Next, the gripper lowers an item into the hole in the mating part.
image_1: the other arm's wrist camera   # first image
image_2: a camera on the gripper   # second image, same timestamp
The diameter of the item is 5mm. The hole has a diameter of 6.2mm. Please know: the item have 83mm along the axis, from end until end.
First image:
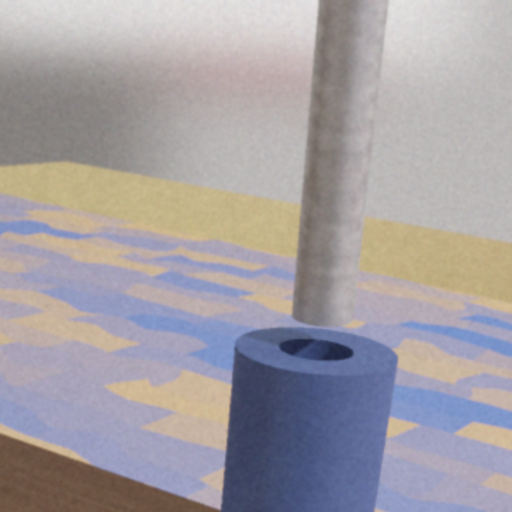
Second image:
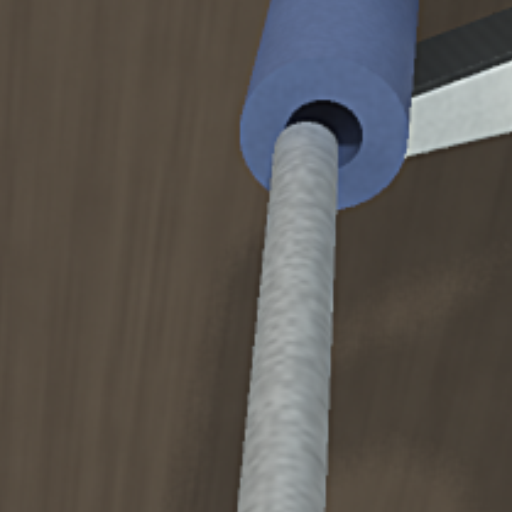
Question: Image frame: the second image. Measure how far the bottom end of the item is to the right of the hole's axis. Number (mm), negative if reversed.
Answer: -1.1

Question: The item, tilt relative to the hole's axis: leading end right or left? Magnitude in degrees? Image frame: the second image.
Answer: Left, 3°

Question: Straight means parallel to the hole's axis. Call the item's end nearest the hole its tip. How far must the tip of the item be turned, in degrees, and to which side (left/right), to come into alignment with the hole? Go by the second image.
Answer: 3 degrees, right

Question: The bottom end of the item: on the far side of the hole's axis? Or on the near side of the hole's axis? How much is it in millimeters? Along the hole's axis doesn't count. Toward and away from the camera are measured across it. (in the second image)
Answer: Far side, 0.4 mm
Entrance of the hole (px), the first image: (316, 349)
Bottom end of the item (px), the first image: (322, 317)
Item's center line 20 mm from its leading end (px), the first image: (348, 48)
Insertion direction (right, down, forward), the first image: [-0.06, 0.90, 0.43]
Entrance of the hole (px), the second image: (323, 135)
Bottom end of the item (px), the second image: (306, 151)
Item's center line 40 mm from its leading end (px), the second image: (285, 453)
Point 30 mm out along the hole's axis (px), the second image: (290, 337)
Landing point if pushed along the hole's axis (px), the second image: (308, 137)
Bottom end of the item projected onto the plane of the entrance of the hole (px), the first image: (318, 345)

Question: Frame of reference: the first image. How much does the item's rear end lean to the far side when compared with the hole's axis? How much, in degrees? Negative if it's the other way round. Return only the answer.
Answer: -2

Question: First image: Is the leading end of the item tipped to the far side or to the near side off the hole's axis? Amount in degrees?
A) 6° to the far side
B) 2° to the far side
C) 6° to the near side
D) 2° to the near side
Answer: B
